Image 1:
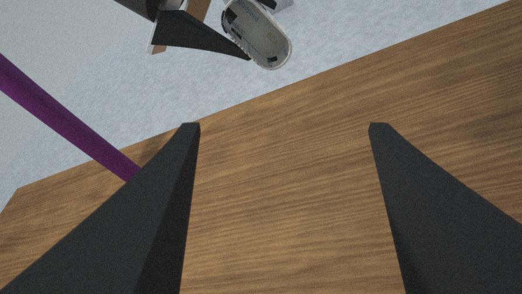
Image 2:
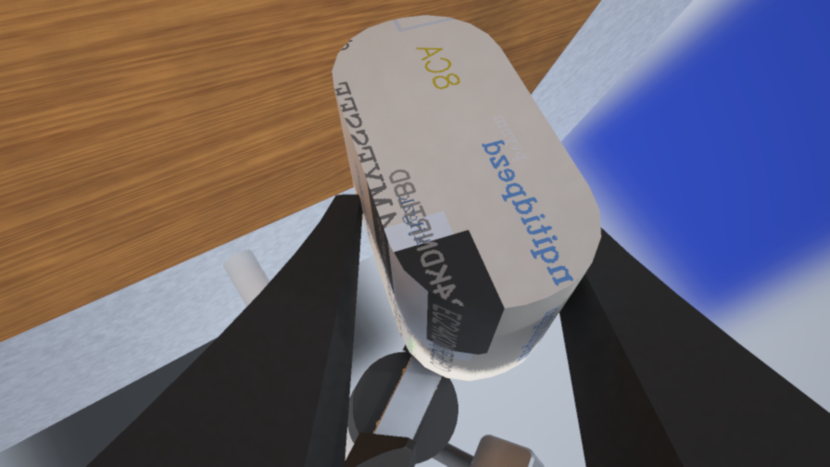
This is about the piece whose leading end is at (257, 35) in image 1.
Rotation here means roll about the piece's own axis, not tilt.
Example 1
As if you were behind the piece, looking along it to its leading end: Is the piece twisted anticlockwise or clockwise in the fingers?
Anticlockwise
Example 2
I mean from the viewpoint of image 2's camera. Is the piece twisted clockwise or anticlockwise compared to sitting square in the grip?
Anticlockwise
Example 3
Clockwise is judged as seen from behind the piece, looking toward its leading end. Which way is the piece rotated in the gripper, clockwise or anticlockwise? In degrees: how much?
18.5 degrees anticlockwise
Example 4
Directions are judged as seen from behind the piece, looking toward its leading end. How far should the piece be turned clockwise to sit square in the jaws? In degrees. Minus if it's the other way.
18.5
